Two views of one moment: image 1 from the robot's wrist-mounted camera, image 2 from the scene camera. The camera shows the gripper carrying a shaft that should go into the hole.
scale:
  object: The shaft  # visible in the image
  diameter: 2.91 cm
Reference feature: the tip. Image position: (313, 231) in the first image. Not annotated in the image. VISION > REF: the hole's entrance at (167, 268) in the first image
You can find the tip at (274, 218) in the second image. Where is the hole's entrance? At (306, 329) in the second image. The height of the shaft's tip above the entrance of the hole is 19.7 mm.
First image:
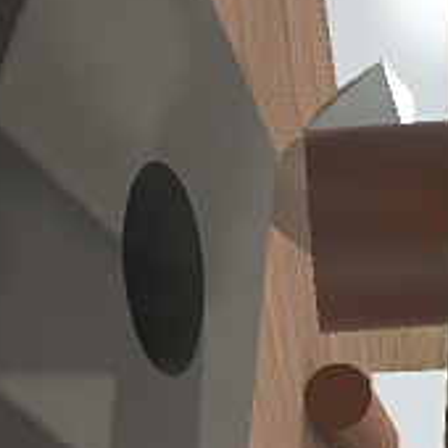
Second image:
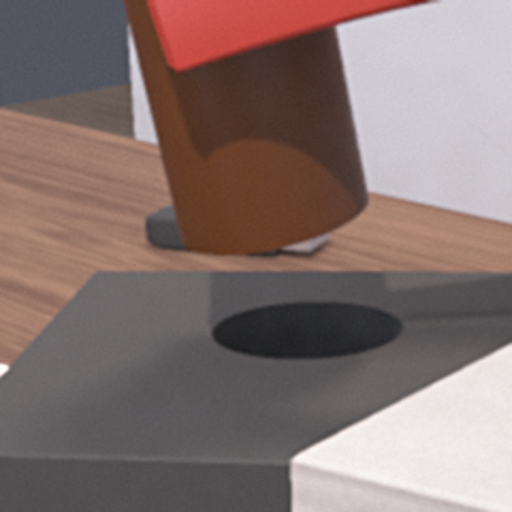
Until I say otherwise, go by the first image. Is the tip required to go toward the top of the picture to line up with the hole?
no
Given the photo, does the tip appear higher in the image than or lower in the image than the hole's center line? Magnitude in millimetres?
3 mm higher
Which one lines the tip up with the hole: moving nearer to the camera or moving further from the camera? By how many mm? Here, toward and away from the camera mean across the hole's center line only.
7 mm nearer
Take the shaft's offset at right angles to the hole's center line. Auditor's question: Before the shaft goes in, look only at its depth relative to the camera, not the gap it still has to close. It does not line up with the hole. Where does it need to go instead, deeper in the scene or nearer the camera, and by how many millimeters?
Nearer the camera, 7 mm
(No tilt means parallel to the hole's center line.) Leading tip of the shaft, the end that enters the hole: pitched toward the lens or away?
Toward the lens
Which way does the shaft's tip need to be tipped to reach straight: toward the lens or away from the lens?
Away from the lens, by 11°.
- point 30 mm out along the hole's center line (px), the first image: (380, 251)
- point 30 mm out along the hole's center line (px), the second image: (302, 141)
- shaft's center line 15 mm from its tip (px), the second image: (253, 123)
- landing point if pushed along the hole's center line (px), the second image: (278, 341)
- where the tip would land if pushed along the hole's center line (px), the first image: (182, 243)
